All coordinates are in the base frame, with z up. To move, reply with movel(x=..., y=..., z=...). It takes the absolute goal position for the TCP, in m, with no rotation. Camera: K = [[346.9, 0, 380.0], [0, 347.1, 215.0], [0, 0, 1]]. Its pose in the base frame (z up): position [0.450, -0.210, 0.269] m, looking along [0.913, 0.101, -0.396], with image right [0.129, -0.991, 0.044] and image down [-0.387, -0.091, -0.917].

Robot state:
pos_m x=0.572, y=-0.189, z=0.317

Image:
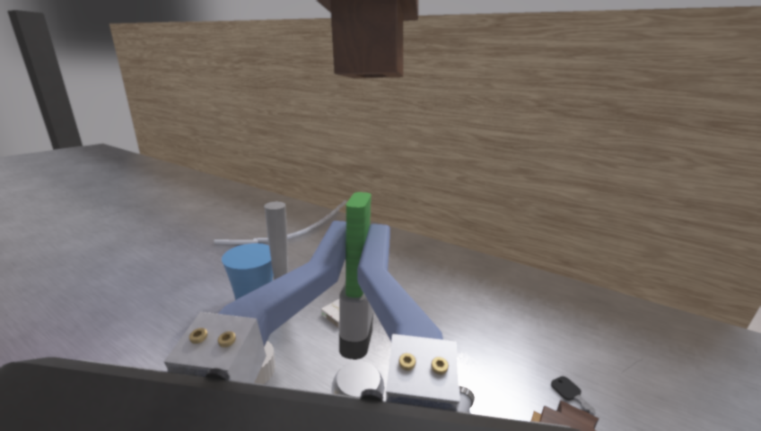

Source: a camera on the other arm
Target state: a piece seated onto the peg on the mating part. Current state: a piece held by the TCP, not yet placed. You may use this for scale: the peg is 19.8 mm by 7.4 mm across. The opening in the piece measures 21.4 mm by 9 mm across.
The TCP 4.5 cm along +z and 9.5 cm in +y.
movel(x=0.572, y=-0.094, z=0.362)
